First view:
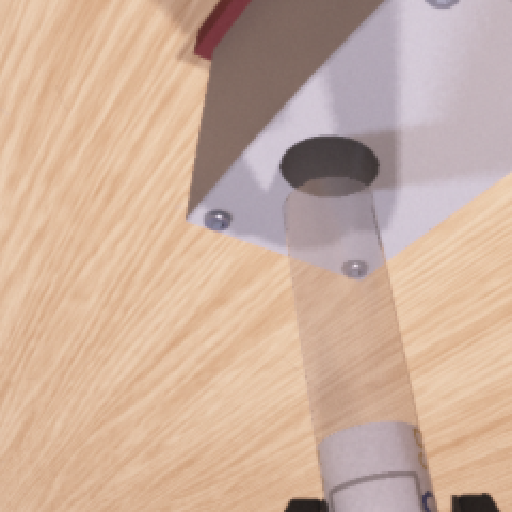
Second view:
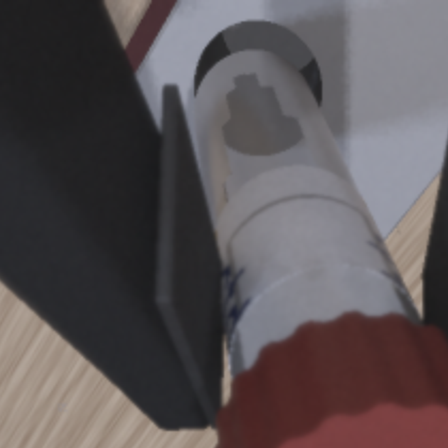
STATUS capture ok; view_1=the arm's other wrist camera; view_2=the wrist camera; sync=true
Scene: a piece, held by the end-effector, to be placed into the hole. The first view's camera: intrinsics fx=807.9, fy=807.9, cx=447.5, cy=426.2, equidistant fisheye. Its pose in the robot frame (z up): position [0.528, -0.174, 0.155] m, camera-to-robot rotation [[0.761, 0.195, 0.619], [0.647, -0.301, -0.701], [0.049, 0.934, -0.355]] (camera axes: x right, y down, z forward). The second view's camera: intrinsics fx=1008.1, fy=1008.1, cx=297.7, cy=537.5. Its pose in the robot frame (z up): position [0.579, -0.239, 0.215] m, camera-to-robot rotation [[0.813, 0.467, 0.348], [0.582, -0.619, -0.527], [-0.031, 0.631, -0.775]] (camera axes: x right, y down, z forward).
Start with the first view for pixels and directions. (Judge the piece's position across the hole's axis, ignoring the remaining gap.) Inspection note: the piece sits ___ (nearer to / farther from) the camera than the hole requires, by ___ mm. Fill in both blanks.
Farther from, 1 mm

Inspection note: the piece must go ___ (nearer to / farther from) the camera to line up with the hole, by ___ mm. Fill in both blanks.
Nearer to, 1 mm

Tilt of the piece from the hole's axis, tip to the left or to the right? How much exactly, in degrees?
9 degrees left

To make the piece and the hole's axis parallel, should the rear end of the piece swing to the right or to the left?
left
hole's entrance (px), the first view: (329, 167)
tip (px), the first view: (327, 202)
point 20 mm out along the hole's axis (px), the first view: (326, 250)
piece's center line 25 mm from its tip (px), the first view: (345, 310)
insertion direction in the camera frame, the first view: [-0.05, -0.93, 0.35]
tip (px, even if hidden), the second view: (253, 113)
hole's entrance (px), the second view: (258, 90)
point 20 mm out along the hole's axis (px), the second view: (249, 132)
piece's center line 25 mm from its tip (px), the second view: (270, 169)
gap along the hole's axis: 8 mm
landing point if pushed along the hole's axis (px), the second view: (257, 97)
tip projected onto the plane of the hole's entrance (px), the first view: (328, 171)
